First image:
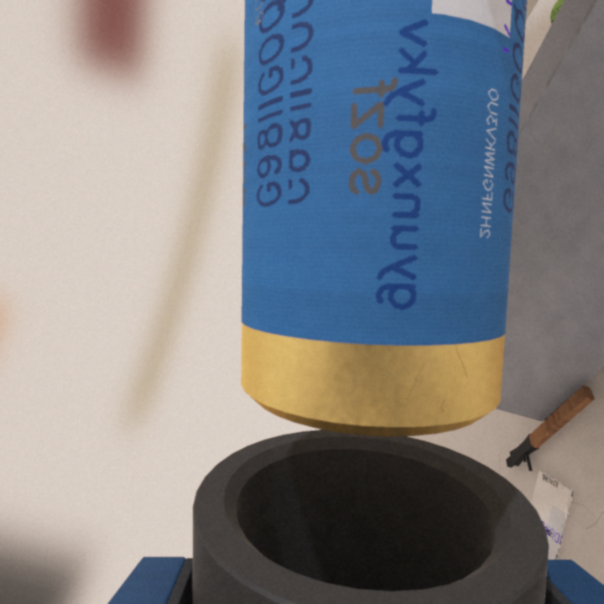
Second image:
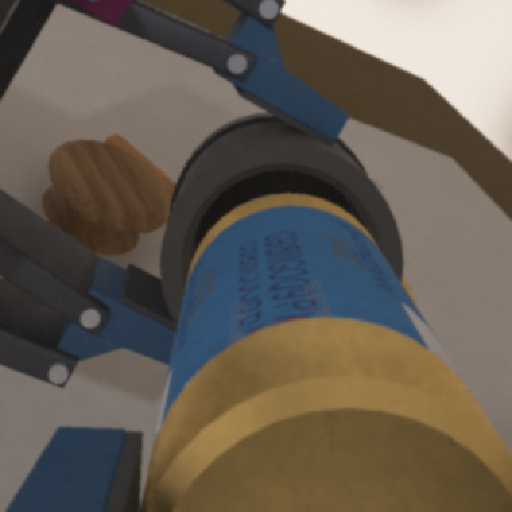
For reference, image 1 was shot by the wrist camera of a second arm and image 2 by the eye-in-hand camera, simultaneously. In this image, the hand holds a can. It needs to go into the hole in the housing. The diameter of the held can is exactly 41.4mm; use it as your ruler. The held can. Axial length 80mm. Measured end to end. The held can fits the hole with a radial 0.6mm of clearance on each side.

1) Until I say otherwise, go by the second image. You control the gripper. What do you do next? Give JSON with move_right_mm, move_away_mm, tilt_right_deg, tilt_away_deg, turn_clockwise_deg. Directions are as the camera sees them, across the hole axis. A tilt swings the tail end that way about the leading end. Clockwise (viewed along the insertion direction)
{"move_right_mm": 0.0, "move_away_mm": 0.0, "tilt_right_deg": 0, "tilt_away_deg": 0, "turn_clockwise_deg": 0}

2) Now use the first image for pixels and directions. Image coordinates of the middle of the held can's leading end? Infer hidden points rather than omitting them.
(365, 392)

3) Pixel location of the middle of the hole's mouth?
(361, 490)

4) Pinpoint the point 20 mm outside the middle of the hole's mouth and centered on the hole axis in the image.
(365, 375)

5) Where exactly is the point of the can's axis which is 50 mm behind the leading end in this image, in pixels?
(376, 82)

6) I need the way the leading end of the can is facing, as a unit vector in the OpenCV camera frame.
[-0.02, 1.00, 0.09]

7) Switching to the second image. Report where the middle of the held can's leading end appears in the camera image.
(287, 291)

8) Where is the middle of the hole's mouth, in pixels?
(282, 264)

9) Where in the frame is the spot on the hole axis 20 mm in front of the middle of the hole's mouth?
(288, 297)

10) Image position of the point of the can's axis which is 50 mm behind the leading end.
(312, 428)

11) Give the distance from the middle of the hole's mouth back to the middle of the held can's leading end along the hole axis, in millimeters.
17.2 mm

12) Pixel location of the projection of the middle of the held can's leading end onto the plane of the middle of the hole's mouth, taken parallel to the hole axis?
(282, 264)

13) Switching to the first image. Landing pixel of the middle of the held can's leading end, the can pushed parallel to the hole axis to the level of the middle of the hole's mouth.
(361, 490)
